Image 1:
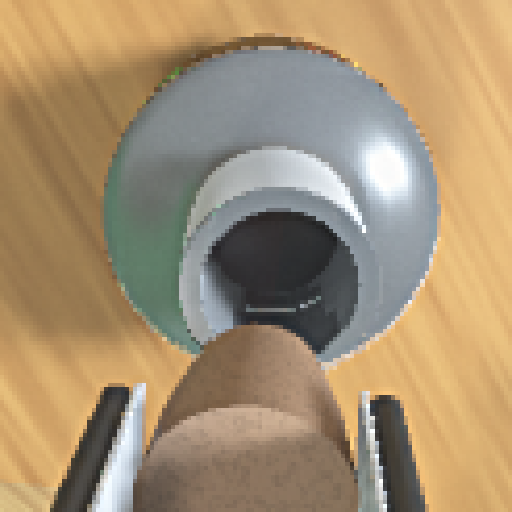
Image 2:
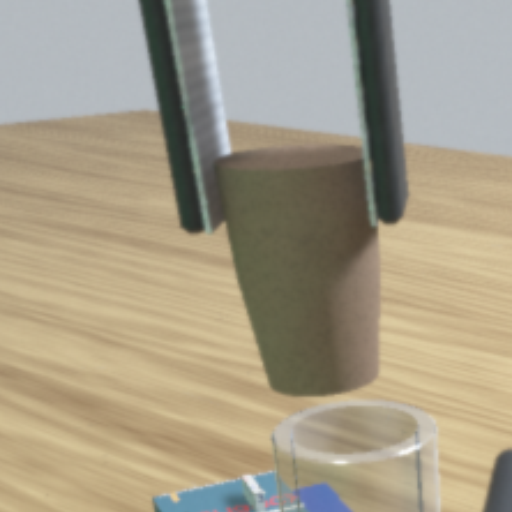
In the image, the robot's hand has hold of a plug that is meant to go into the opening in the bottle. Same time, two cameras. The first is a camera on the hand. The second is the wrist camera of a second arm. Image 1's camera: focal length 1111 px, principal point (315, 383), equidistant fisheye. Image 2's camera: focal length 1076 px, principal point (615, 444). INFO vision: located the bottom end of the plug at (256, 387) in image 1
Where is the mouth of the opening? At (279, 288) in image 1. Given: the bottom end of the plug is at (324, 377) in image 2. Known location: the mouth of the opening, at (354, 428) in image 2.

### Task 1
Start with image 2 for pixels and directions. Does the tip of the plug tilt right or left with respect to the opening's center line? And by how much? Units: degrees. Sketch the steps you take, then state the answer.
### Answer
Tip at (324, 377)
30 mm back along its center line: (300, 204)
If it were straight, that would be at (308, 204)
The difference has a component of 8.1 px left
At about 6.37 px/mm, that's 8.1 / 6.37 = 1.3 mm
Its back end leans asin(1.3 / 30) = 2° that way, so its tip points right
Answer: right, 2°
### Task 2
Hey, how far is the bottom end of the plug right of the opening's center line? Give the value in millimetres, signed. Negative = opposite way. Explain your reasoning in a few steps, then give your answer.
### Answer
Tip at (324, 377), opening at (354, 428)
Gap along the axis ≈ 14.1 mm
Pushed straight in, it lands at (331, 451)
Its miss has a component of 25.4 px left
Scale that way ≈ 5.61 px/mm
Offset = 25.4 / 5.61 = 4.5 mm
Answer: -4.5
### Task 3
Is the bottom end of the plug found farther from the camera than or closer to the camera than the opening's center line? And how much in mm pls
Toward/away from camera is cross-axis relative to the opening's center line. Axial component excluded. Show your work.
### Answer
Image 2: tip at (324, 377), opening at (354, 428)
Image 1: tip at (256, 387), opening at (279, 288)
Let g be the gap along the axis, d the offset away from image 2's camera, and s the offset to the right in image 2
s ≈ -4.5 mm
In image 2 it looks 9.2 mm out along the axis: 0.92 g + 0.38 d = 9.2
In image 1 it looks 13.3 mm out along the axis: 0.27 g - 0.96 d = 13.3
Solving: g = 14.1 mm, d = -9.9 mm
Answer: closer, 9.9 mm
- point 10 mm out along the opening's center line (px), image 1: (281, 308)
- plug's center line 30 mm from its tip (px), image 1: (248, 482)
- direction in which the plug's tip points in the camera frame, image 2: [0.02, 0.91, 0.41]
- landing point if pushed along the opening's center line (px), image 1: (255, 354)
